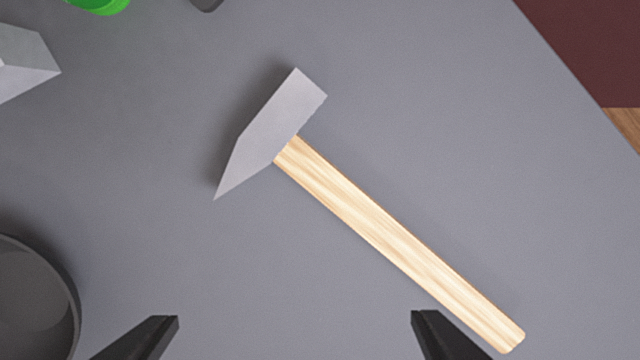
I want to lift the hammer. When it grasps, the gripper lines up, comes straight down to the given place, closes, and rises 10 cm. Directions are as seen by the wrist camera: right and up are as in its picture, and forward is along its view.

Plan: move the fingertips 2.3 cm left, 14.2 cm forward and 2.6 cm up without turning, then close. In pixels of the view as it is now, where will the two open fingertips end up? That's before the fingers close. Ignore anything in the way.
(228, 204) and (326, 201)

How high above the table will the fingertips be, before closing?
1.2 cm

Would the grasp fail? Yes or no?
Yes

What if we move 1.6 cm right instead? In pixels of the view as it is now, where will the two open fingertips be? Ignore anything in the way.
(233, 321) and (464, 316)

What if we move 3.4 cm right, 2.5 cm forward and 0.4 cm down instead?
(296, 305) and (483, 301)

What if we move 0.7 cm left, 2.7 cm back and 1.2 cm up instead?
(101, 317) and (411, 310)

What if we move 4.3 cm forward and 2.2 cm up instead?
(220, 227) and (383, 223)
